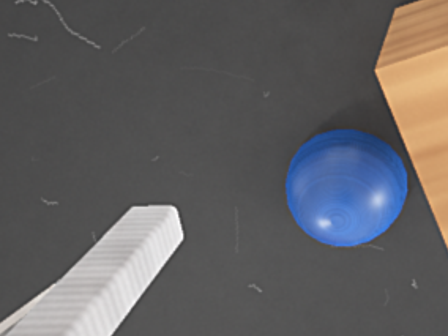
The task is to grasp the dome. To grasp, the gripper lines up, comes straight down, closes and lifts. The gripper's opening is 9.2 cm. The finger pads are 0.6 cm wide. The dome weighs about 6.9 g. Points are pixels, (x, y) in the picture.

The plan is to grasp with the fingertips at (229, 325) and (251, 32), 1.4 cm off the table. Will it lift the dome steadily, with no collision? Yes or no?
No
